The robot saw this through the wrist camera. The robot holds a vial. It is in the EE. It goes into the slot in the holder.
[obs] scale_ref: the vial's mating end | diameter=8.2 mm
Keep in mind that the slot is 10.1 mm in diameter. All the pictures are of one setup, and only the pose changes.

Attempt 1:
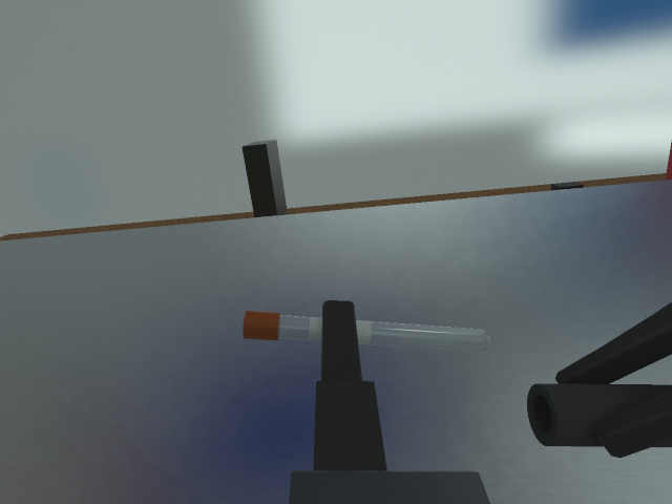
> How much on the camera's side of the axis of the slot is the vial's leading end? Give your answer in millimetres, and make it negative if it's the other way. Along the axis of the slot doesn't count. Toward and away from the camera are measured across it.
-26.2

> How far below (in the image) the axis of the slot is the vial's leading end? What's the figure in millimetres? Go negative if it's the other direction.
-22.1

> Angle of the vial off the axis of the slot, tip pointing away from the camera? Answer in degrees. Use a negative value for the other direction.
2
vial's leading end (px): [488, 341]

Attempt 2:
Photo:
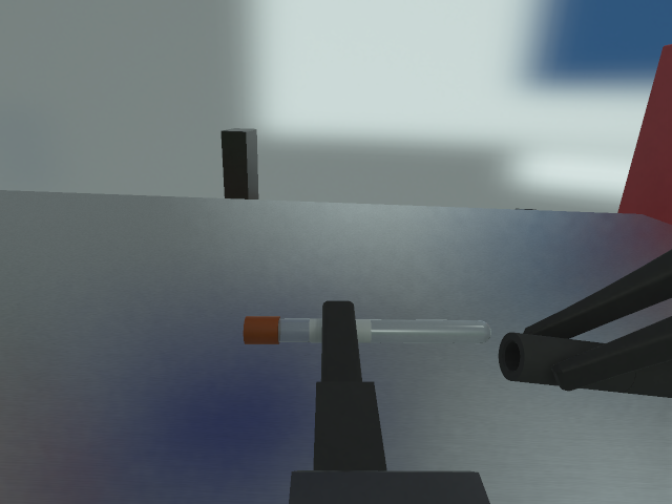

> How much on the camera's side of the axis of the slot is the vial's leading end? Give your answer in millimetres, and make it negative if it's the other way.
-3.8

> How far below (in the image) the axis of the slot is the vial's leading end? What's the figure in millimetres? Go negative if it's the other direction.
-7.6

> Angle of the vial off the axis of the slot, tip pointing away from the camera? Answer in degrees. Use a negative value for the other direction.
-6
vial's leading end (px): [490, 331]

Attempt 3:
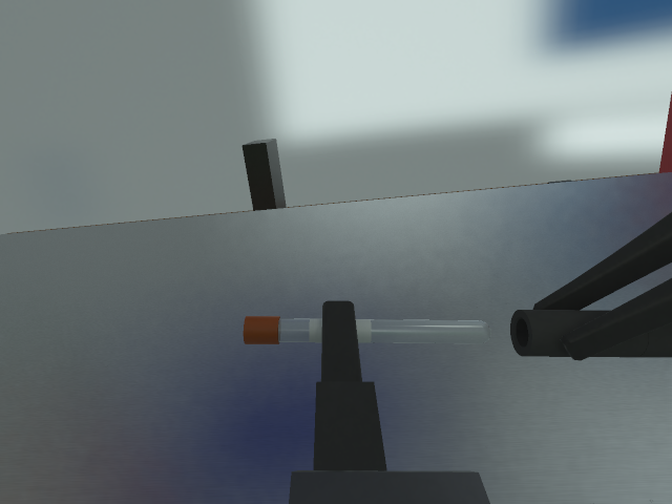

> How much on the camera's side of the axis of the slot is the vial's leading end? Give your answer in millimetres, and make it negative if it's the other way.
-0.2

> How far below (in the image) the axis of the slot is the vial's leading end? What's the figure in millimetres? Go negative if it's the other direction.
-0.1

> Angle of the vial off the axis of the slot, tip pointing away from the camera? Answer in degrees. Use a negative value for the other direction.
0
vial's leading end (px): [490, 332]

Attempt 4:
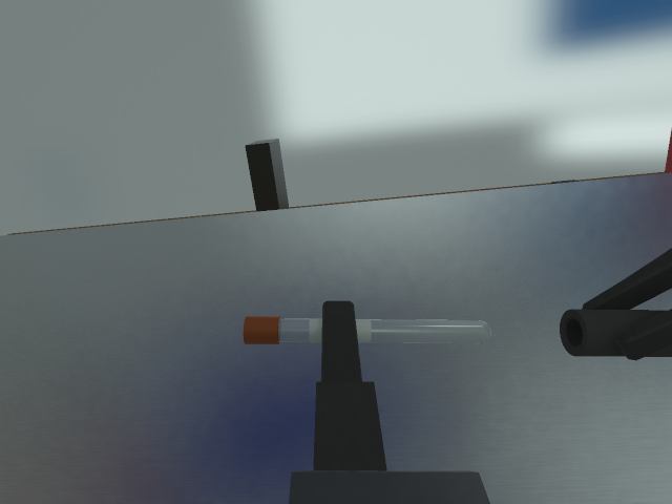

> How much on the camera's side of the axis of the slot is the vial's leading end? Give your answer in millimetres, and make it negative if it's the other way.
0.0

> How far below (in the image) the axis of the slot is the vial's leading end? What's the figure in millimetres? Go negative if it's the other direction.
0.0

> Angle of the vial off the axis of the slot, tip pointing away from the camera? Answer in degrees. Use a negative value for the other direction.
0
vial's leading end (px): [490, 331]

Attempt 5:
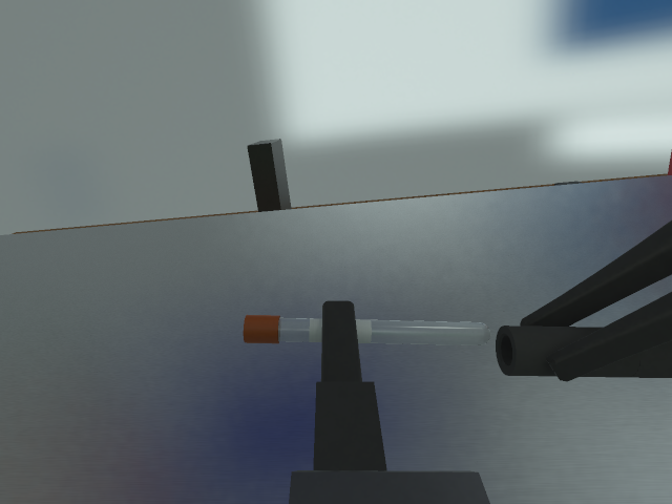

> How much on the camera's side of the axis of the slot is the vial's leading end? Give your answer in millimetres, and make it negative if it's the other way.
-7.0

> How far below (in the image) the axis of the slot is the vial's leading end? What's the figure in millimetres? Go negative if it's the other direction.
-5.5

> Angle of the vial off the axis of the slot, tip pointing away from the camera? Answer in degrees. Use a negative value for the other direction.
1
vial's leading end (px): [489, 334]

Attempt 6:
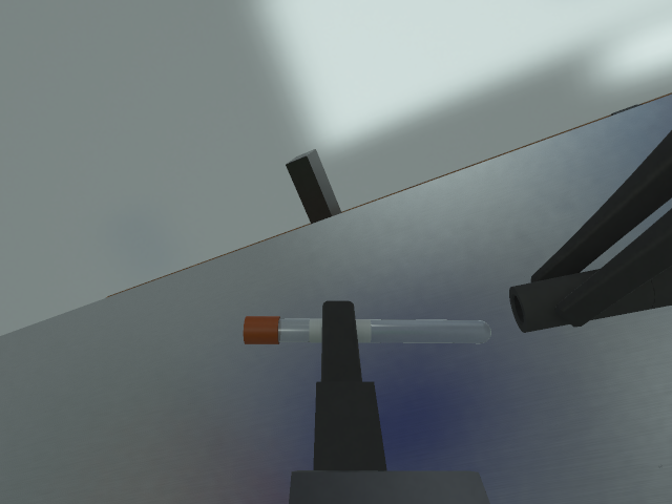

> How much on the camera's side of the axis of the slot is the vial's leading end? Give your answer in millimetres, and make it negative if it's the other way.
-1.2

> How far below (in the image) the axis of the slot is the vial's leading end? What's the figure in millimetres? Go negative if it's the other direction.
5.8

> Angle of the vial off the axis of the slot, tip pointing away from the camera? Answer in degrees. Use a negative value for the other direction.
12
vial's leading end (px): [490, 331]
